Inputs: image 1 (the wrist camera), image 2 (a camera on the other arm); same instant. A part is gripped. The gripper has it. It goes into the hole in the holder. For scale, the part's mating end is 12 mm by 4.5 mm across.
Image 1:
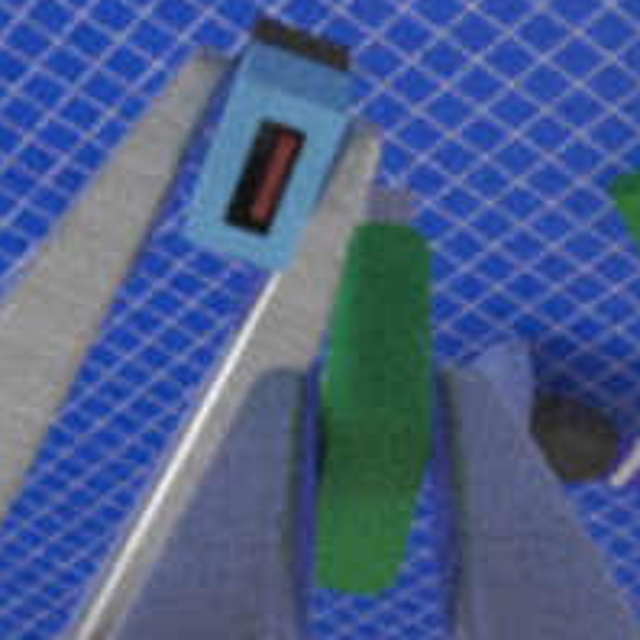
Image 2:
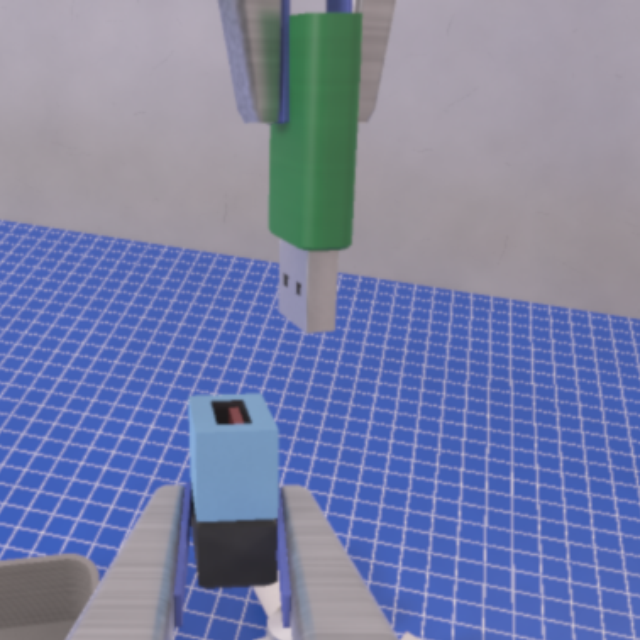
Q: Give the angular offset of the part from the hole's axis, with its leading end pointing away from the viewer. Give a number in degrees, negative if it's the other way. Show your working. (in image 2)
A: If it were straight, the part would be seen about 79° from end-on
It's seen about 74° from end-on
Its rear end leans 79 - 74 = 5° toward the viewer, so its leading end points away from the viewer
Answer: 5

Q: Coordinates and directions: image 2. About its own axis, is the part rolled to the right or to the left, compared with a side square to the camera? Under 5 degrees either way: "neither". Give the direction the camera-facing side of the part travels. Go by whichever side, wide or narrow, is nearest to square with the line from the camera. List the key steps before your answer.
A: Across its leading end, its midline runs from (291, 323) to (320, 320)
Square to the camera, that would run from (290, 321) to (321, 322)
So it's rolled about 21° to the right
Answer: Right

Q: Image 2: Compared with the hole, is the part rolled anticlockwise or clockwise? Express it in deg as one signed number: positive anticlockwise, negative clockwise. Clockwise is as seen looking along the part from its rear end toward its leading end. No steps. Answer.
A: 11

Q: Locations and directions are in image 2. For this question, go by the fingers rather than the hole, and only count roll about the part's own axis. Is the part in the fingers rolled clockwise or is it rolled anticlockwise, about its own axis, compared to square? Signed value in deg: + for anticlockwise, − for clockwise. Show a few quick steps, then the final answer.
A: Across its leading end, its midline runs from (291, 323) to (320, 320)
Square in the fingers, that would run from (292, 323) to (318, 319)
So it's rolled about 11° clockwise
Answer: -11

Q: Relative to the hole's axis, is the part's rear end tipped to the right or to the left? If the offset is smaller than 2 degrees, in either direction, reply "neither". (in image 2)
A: neither

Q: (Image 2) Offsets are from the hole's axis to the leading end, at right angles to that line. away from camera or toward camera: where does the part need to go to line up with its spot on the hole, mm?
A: toward camera, 4.5 mm

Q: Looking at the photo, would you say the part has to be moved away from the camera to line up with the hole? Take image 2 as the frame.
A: No
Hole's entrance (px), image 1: (264, 178)
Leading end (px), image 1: (379, 239)
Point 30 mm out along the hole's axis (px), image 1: (245, 308)
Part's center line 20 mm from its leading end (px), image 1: (373, 352)
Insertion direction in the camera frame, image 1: [0.02, -0.40, 0.92]
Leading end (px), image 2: (305, 321)
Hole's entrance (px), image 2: (230, 411)
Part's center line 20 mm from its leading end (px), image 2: (310, 181)
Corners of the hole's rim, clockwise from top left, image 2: (210, 400), (243, 399), (253, 423), (216, 425)
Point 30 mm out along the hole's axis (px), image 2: (228, 200)
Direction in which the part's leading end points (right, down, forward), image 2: [0.00, 0.93, 0.37]
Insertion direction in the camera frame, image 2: [0.01, 0.96, 0.28]
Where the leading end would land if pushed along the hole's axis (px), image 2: (304, 403)
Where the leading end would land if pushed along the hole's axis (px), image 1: (378, 190)

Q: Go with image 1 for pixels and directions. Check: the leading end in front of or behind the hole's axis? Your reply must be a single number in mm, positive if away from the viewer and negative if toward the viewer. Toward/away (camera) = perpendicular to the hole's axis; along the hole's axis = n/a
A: 0.5
